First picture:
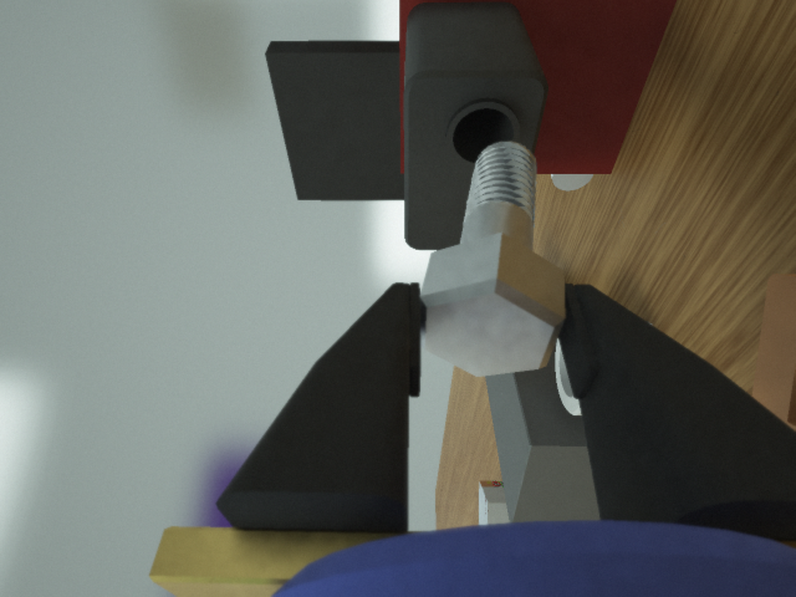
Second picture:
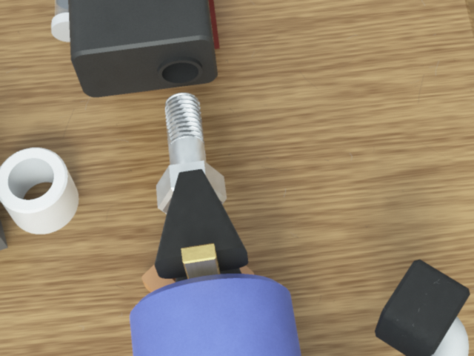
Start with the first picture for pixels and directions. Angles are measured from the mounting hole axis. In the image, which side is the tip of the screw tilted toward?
Right
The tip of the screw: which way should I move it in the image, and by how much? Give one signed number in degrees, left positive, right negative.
10°
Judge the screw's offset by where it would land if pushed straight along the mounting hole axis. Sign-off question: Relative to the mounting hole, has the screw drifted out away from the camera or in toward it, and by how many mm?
Out away from the camera, 2.3 mm
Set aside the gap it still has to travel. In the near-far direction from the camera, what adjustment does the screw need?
Move it nearer the camera.
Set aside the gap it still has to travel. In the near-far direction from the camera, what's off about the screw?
It's too far from the camera.
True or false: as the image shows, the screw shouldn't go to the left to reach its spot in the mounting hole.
False
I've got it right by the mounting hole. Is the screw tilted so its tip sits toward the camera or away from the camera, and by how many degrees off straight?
Tip away from the camera, 4°
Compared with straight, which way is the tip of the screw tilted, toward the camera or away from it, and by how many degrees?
Away from the camera, 4°
